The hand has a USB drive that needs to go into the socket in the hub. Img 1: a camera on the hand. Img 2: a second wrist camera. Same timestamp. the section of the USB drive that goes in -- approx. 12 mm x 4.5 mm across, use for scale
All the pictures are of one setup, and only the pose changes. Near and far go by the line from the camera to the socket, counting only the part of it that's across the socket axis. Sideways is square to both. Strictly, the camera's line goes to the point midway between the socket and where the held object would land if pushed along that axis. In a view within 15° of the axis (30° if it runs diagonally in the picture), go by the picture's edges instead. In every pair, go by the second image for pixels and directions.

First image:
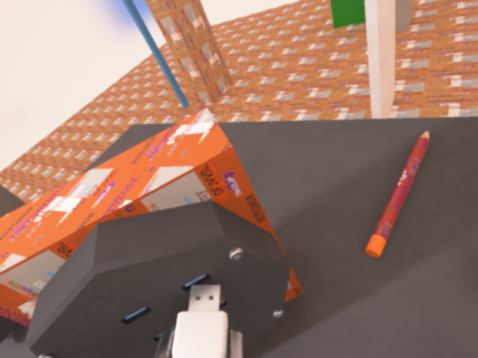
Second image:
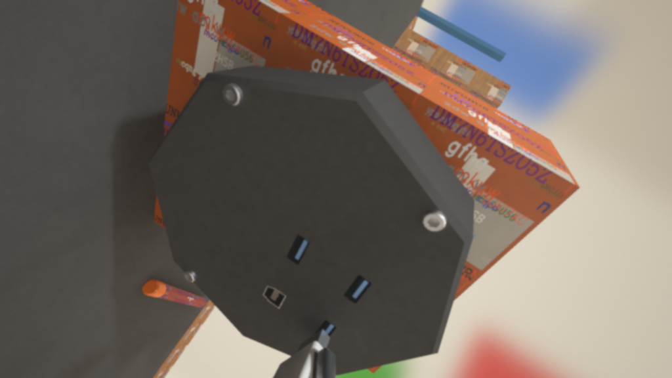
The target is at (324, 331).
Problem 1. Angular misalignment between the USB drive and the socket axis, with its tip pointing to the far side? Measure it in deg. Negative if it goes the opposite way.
19
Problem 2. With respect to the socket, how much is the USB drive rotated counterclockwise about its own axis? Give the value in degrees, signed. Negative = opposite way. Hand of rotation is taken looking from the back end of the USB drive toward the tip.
-19
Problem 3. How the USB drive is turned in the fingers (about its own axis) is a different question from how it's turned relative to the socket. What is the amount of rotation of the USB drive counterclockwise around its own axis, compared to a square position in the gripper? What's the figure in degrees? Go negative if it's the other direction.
2
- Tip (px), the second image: (315, 340)
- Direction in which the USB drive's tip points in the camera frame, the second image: [0.19, -0.18, 0.97]

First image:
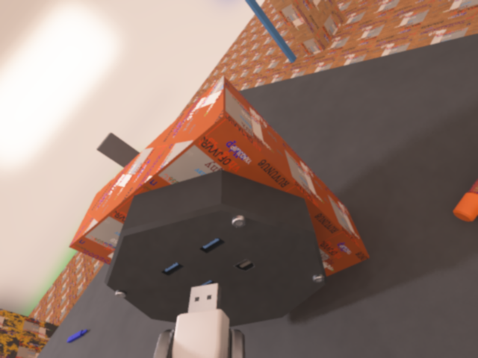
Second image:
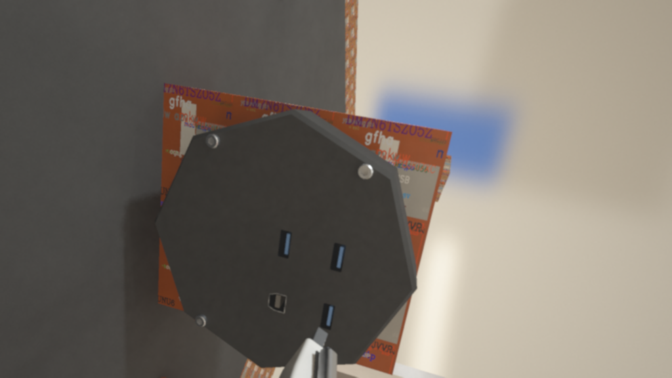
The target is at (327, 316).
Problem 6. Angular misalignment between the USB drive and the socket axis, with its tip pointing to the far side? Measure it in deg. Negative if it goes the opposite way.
2
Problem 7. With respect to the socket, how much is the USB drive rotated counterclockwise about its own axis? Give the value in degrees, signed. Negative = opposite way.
-24
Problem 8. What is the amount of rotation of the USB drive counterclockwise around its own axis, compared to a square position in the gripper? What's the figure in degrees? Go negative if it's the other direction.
18
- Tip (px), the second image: (315, 340)
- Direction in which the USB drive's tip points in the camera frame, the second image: [0.19, -0.18, 0.97]

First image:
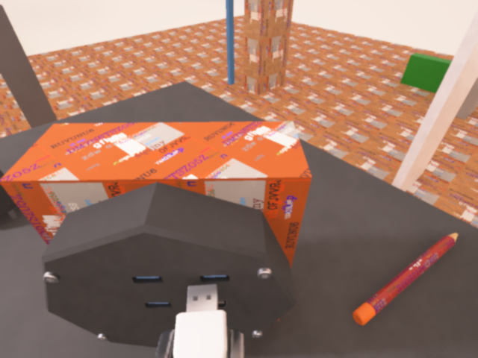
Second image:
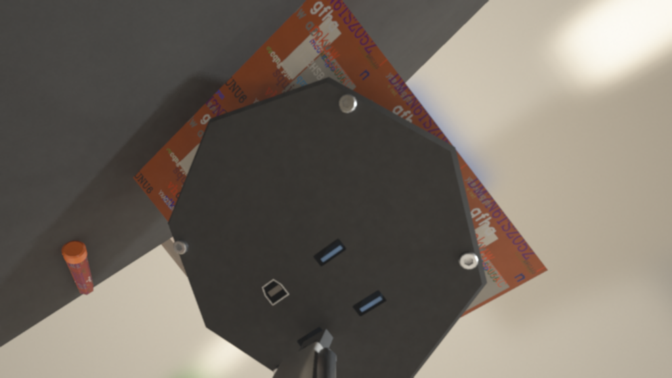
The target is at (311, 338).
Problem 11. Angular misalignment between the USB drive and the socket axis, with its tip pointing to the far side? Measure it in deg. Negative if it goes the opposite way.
-2
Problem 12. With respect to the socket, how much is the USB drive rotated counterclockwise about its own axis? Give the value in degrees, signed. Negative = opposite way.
0
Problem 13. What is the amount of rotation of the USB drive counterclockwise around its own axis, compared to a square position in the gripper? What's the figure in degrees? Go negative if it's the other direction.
0
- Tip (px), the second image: (318, 339)
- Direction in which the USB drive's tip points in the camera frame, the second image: [0.25, -0.21, 0.94]

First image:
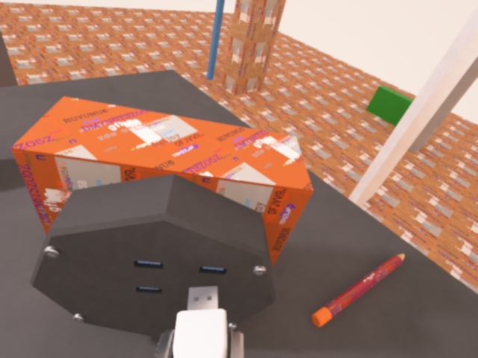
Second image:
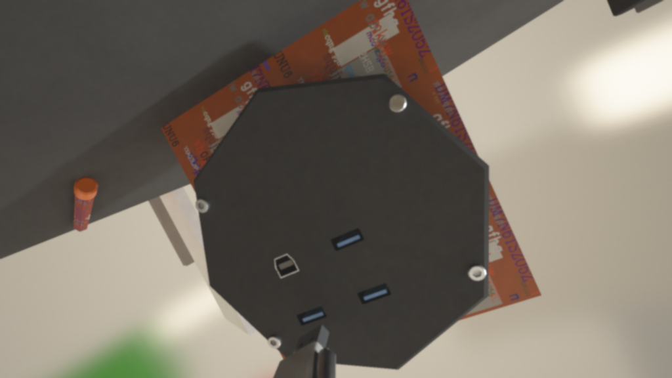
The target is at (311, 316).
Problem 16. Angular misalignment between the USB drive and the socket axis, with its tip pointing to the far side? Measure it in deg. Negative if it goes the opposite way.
-5
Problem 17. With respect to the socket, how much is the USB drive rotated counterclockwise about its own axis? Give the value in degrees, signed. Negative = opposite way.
12
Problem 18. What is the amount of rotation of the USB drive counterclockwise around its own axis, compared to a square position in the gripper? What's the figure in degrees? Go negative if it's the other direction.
0
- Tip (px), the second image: (314, 334)
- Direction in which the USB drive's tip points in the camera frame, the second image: [0.16, -0.31, 0.94]

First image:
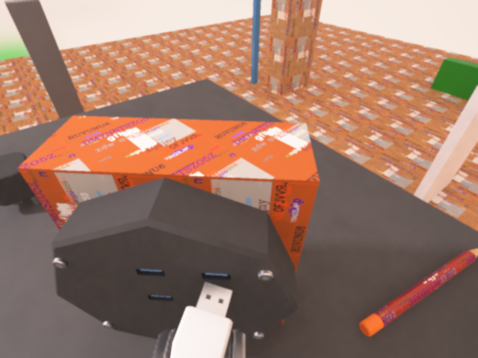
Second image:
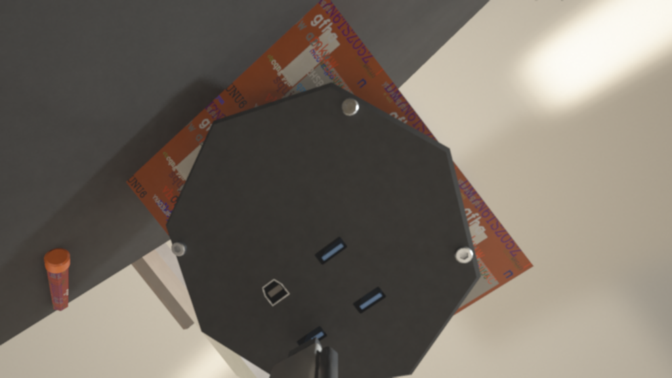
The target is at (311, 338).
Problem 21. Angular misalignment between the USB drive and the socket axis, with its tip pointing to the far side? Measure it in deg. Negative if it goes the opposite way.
9
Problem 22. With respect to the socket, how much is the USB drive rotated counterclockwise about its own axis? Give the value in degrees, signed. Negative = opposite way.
-9
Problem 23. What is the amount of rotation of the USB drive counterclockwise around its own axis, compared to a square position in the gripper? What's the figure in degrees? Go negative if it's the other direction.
-9
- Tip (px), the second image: (305, 348)
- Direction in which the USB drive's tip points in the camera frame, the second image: [0.01, -0.01, 1.00]

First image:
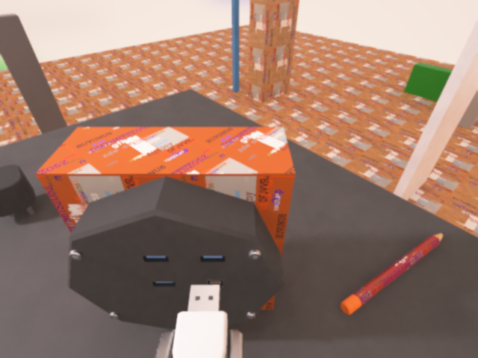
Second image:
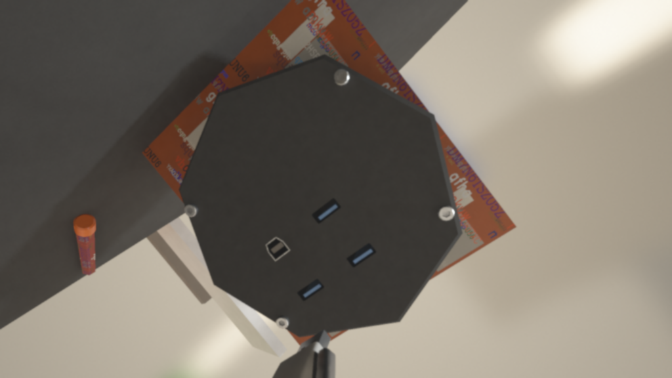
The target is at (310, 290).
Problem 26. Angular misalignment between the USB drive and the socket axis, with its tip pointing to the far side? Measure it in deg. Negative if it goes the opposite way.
0
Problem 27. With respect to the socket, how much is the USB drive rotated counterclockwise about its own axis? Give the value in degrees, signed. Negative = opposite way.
0
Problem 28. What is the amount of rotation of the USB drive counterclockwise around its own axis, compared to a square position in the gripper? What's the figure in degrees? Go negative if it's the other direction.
0
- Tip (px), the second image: (316, 340)
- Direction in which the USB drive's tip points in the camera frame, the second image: [0.21, -0.18, 0.96]
